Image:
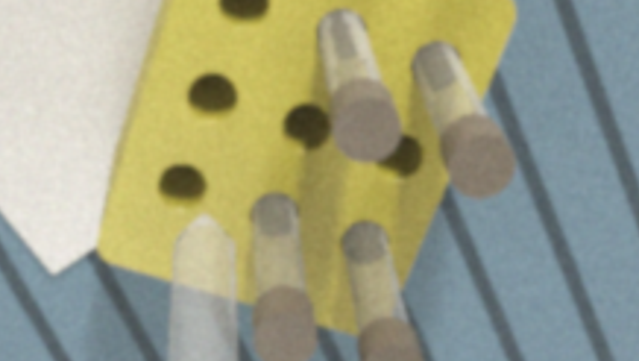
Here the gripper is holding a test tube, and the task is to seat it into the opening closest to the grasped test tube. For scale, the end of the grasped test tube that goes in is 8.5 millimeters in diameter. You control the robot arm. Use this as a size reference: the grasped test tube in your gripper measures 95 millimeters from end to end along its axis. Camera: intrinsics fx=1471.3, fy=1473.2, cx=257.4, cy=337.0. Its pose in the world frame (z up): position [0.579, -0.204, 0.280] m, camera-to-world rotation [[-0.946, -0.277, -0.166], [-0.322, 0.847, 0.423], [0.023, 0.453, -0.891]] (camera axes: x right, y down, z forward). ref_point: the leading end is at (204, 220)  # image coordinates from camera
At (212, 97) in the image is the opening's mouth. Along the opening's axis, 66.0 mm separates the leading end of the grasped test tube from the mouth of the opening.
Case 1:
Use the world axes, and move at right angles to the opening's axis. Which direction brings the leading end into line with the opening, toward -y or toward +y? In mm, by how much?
2.5 mm +y

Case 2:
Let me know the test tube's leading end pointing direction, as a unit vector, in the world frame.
[0.05, -0.17, -0.98]

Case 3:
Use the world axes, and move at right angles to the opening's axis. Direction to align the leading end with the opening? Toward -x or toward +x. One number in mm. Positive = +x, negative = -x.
-1.6

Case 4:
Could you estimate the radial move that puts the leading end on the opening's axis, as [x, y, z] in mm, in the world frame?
[-1.6, 2.5, 0.0]

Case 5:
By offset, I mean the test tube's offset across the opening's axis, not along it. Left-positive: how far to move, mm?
-0.8 mm

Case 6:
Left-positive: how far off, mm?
0.8 mm

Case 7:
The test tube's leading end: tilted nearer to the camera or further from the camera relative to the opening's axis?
nearer

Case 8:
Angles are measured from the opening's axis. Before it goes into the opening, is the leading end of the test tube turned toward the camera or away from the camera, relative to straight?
toward

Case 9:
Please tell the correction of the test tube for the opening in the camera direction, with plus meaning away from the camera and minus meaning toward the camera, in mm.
+2.9 mm

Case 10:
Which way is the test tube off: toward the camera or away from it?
Toward the camera, 2.9 mm.
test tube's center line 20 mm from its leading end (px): (203, 303)
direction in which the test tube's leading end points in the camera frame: [-0.02, -0.60, 0.80]
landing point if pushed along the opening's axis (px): (208, 82)
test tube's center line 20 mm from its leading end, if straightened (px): (203, 279)
